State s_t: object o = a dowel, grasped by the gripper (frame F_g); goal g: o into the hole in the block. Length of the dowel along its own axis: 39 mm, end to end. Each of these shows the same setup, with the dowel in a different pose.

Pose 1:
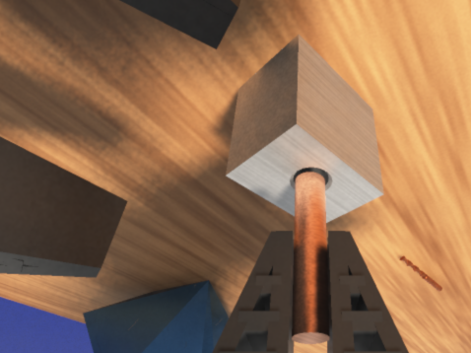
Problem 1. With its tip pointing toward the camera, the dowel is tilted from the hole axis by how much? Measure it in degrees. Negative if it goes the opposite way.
-0.1
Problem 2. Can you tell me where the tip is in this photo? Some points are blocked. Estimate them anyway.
(310, 181)
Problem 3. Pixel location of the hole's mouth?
(311, 181)
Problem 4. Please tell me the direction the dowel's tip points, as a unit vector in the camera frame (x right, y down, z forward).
[0.00, -0.84, 0.54]

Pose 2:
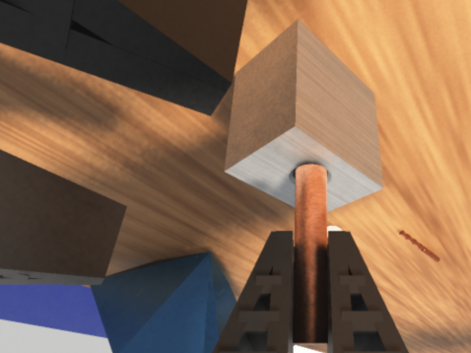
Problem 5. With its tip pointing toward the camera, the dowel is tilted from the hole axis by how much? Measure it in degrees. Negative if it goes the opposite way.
7.6
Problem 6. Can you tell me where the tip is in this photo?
(311, 171)
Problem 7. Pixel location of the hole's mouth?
(310, 177)
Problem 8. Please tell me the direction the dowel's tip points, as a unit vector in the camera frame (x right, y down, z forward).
[0.01, -0.95, 0.31]

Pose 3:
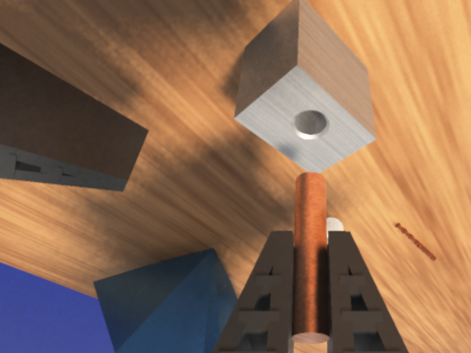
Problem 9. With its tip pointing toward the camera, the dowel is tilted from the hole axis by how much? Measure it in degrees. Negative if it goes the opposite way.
0.0
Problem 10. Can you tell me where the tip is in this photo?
(310, 181)
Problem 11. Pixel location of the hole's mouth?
(310, 125)
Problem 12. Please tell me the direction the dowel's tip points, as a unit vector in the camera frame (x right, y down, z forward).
[0.00, -0.84, 0.54]

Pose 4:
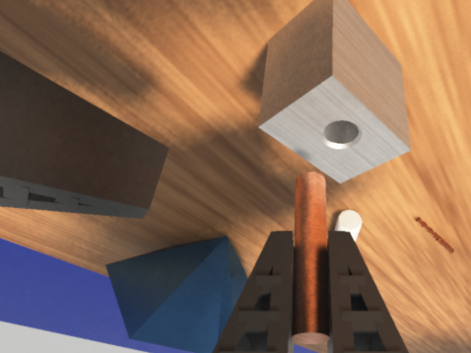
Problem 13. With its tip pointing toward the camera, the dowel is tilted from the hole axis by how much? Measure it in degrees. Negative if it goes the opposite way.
-5.0
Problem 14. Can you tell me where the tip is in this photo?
(310, 181)
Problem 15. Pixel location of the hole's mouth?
(341, 135)
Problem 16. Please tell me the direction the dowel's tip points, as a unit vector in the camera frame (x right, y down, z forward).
[0.00, -0.84, 0.54]

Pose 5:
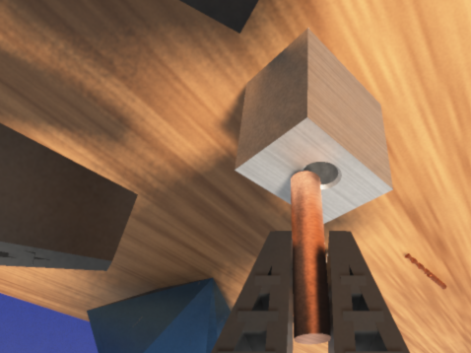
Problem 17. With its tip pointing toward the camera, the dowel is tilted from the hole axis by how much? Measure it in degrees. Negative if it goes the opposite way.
1.1
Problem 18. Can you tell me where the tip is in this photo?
(305, 180)
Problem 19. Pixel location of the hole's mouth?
(320, 176)
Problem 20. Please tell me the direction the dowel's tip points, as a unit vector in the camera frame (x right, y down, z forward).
[-0.04, -0.85, 0.52]

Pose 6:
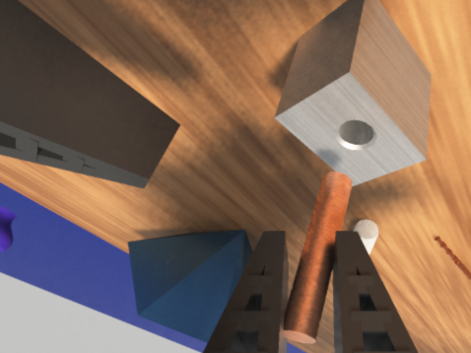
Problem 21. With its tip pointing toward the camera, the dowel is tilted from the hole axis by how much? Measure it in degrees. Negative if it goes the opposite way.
-1.3
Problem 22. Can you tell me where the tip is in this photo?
(337, 181)
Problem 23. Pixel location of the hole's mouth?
(355, 135)
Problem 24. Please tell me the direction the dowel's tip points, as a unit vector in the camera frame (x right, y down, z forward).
[0.23, -0.84, 0.49]

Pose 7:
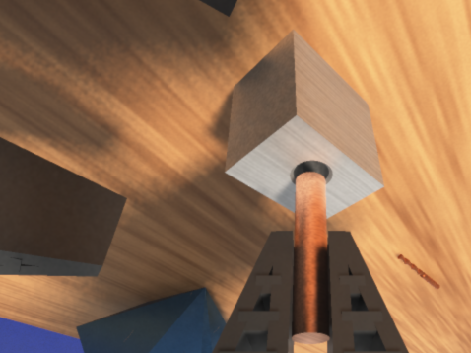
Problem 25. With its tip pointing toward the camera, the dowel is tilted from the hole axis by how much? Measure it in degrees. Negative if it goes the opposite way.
1.3
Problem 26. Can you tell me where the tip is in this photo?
(310, 181)
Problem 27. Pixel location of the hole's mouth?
(311, 175)
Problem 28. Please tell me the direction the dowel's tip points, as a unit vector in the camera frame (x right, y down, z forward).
[0.00, -0.84, 0.54]

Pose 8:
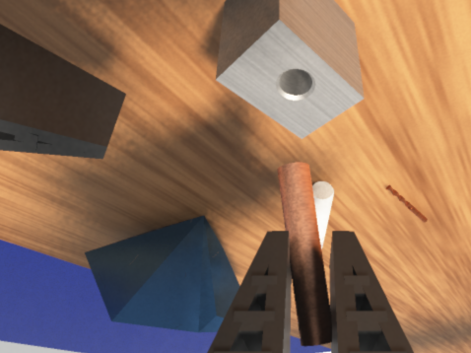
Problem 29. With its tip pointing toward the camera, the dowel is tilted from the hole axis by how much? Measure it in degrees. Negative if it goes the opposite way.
18.3
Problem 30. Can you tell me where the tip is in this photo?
(293, 167)
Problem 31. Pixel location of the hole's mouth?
(295, 85)
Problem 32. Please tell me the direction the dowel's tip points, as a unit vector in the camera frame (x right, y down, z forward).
[-0.14, -0.98, 0.15]
